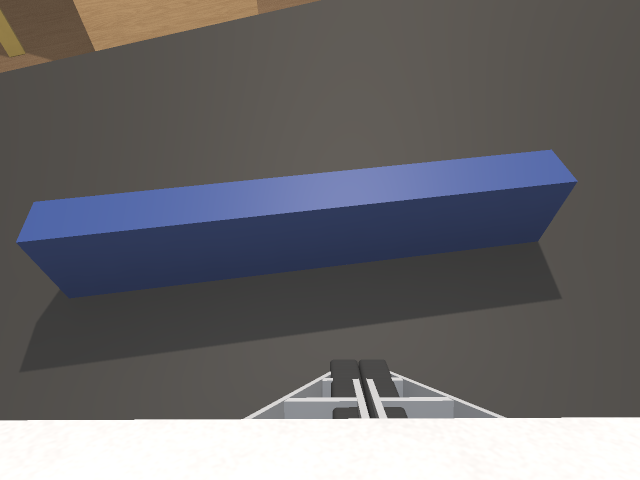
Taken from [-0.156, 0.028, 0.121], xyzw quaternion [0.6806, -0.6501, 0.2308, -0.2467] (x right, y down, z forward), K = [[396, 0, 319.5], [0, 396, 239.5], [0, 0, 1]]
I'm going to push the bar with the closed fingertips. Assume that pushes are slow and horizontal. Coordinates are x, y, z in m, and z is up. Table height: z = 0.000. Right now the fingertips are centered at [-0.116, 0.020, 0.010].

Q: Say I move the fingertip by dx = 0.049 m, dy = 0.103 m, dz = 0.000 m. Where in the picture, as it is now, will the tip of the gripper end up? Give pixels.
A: [74, 236]

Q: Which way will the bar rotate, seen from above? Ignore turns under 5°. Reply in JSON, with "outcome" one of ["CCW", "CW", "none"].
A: {"outcome": "CW"}
